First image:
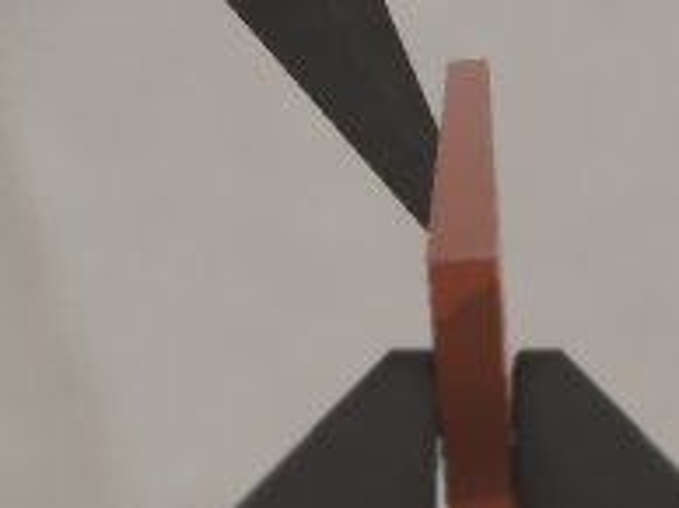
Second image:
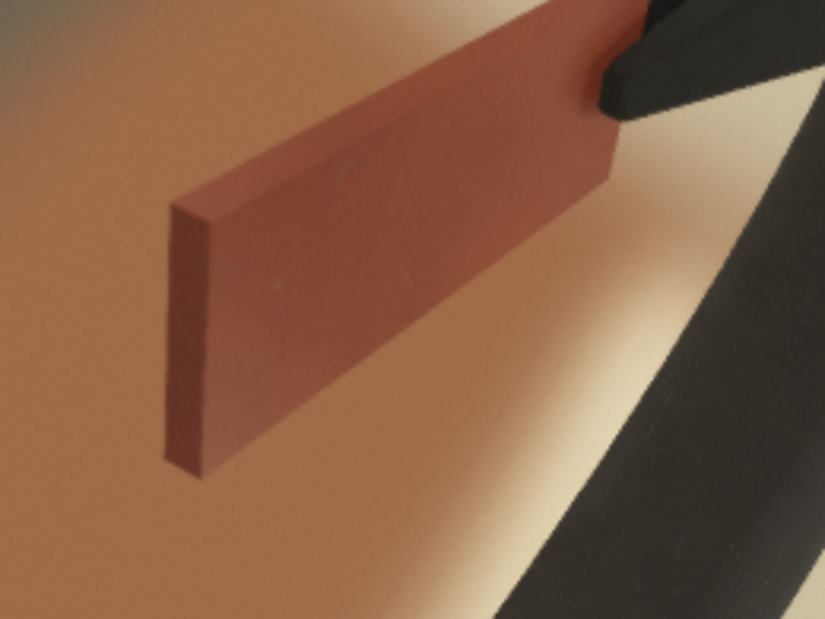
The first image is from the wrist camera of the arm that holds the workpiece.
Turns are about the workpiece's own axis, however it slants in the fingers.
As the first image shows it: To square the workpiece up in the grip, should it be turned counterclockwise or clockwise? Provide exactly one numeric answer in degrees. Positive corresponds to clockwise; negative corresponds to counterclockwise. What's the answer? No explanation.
4
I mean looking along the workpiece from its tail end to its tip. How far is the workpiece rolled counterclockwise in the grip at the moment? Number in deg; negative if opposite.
4
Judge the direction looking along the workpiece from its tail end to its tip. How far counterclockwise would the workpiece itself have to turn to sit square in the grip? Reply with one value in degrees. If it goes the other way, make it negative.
-4
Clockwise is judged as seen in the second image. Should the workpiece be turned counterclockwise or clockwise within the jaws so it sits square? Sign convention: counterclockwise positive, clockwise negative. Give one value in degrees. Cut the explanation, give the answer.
4
